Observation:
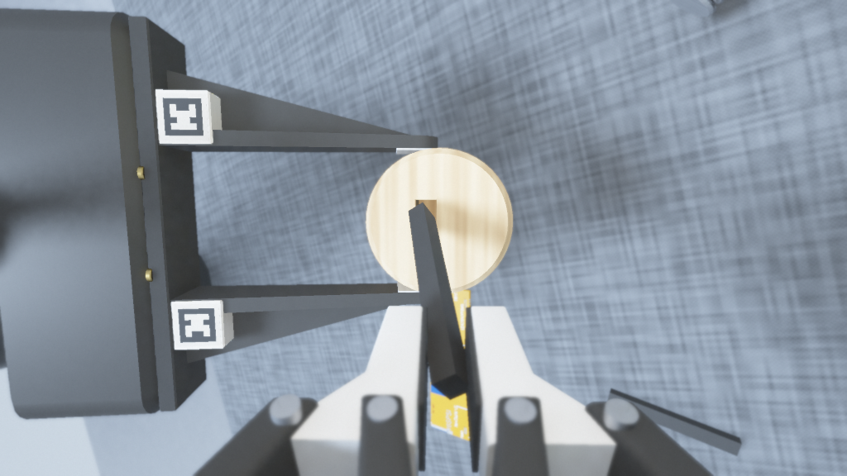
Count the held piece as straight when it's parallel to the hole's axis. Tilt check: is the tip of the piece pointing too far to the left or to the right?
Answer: left

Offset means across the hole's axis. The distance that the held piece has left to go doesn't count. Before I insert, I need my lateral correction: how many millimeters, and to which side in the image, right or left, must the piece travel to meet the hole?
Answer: 1.3 mm, right

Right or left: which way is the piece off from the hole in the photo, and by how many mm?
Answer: Left, 1.3 mm

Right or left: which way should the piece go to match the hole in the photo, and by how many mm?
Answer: Right, 1.3 mm

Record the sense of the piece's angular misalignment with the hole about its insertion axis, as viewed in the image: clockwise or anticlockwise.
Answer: anticlockwise

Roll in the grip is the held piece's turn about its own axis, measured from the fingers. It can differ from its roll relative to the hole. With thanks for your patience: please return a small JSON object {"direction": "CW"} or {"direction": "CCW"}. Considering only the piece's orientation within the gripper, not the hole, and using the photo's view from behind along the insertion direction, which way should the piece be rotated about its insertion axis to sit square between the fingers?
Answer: {"direction": "CW"}

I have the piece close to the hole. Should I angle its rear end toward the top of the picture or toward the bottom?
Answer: Top

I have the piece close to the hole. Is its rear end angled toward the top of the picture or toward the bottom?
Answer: Bottom

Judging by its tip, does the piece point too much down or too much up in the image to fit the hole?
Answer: up
